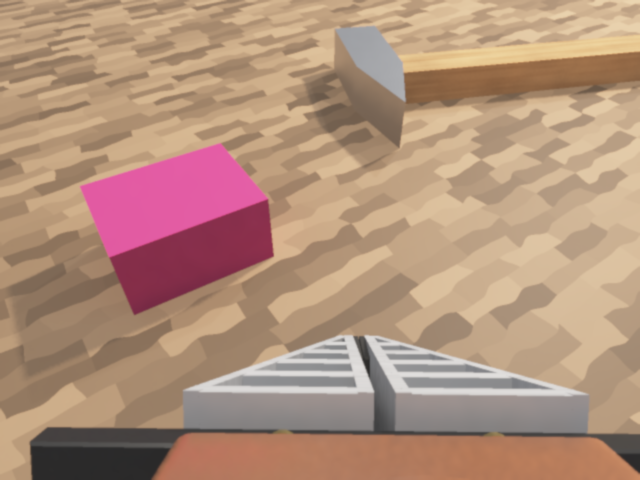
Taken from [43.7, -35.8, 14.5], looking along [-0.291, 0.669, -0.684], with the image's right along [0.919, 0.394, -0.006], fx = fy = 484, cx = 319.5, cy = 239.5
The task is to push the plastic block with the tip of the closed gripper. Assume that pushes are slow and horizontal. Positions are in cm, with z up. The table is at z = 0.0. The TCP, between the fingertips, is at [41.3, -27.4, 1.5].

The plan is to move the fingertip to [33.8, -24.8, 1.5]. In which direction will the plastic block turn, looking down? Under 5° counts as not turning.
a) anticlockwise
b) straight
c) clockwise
b

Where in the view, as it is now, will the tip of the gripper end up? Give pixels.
[201, 239]

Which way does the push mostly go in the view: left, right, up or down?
left

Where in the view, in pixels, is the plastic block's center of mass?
[180, 222]

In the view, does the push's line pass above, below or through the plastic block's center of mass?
Through it
